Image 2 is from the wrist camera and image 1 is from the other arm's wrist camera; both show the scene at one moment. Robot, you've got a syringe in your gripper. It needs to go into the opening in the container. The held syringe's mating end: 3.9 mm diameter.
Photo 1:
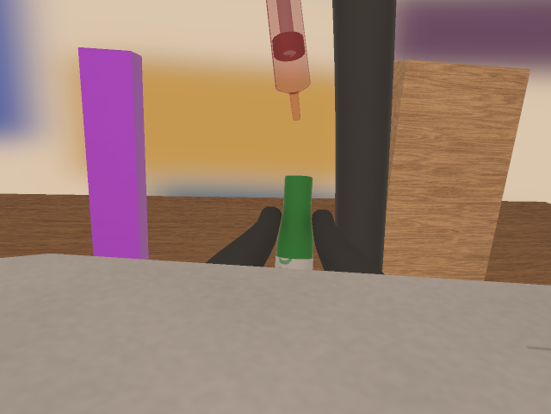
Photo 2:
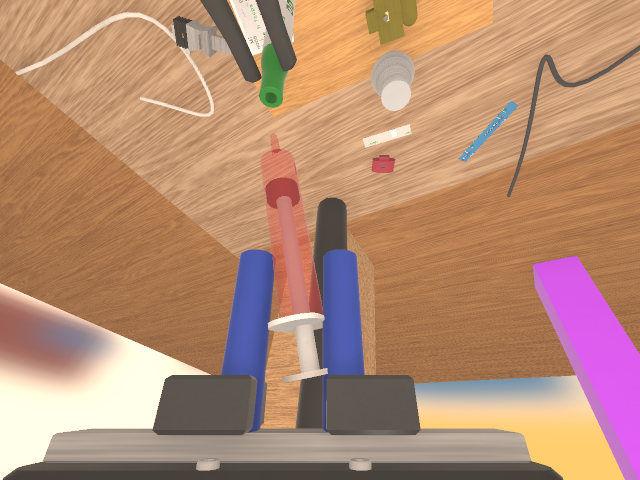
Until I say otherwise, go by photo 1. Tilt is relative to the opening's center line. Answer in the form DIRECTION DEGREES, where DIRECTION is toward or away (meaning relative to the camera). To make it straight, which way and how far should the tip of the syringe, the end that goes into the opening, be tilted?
away 6
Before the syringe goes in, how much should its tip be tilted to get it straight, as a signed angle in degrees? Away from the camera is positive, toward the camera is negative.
+6°
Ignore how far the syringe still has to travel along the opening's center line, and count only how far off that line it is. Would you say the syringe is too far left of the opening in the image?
Yes
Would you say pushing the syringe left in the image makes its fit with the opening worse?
Yes
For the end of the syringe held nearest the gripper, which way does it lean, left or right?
left
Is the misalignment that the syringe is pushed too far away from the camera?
Yes
